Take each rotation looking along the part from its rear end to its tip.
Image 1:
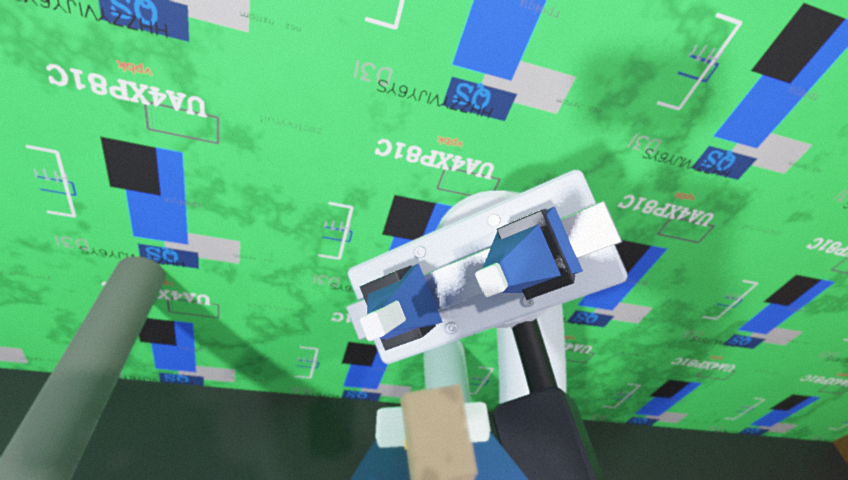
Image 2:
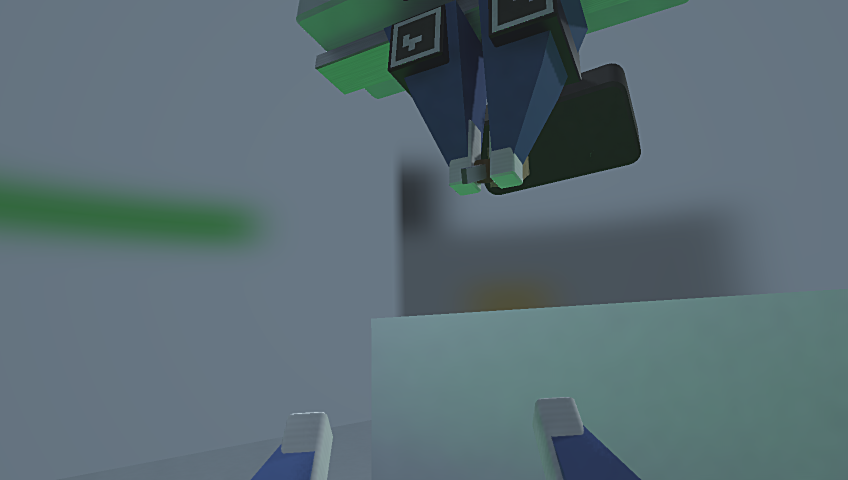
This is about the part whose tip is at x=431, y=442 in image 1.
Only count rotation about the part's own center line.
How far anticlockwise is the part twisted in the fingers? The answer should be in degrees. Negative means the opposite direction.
6
